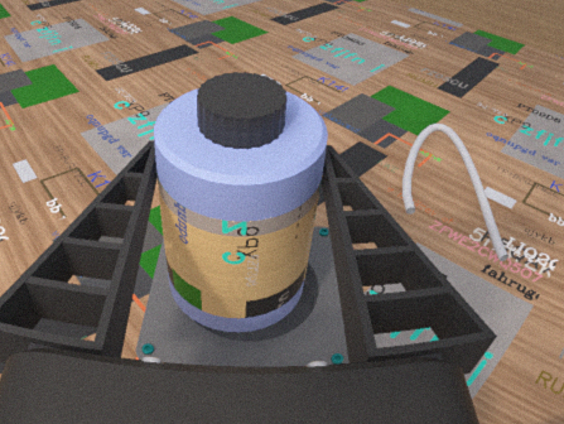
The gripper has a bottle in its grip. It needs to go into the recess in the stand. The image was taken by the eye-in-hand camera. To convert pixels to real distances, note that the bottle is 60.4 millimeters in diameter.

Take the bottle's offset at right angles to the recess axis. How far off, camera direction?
13.4 mm too close to the camera.

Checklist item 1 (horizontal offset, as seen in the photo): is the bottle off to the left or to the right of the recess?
Left

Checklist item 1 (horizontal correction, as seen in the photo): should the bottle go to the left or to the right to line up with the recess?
Right

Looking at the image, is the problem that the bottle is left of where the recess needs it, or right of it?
It's left of it.
